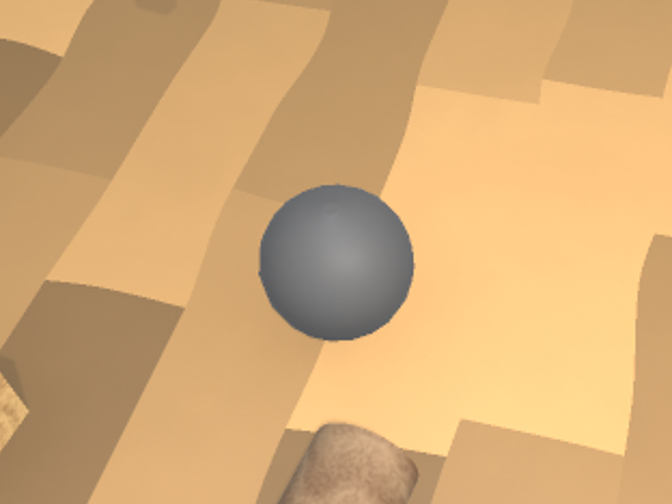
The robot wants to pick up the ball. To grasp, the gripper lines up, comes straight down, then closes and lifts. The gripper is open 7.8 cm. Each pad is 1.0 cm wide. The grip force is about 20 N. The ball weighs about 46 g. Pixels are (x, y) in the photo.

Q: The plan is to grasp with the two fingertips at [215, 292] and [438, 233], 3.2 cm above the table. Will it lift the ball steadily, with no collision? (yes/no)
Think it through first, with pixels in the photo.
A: Way in: clear.
The fingers overlap it by 2.1 cm from their tips.
Width at the pads: 5.0 cm
Once gripped, the pads press on it about 10° from head-on.
Weight: about 46 g
Center of mass: [336, 263], 0.3 cm horizontally from the middle of where it's gripped
The pads can hold that.
Answer: yes
